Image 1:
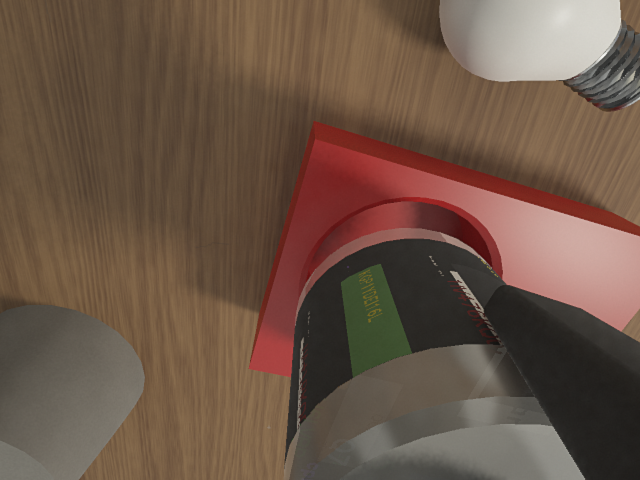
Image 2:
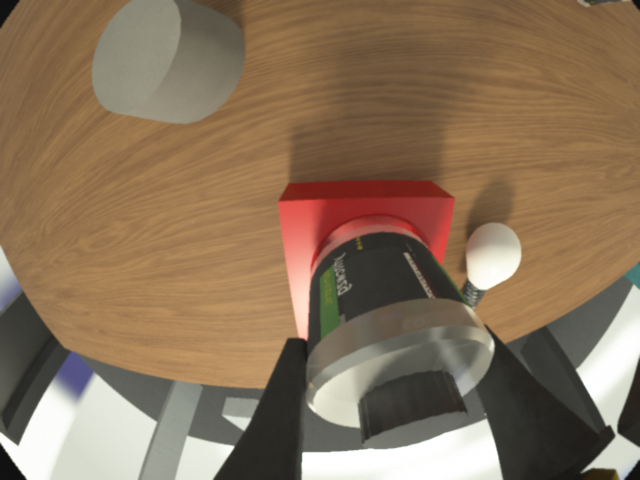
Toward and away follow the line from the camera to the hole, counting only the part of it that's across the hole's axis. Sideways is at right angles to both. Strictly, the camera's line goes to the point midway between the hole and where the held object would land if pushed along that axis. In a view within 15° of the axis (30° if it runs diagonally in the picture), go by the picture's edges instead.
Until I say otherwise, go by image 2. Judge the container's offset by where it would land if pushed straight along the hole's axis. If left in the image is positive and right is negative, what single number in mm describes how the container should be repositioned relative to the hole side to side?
-1.3 mm
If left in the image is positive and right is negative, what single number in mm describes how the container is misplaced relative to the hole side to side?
+1.3 mm
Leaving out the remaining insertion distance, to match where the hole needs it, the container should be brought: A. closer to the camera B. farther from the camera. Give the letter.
B
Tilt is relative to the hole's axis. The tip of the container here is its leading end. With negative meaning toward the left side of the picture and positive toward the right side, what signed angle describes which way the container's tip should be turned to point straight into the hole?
+2.2°
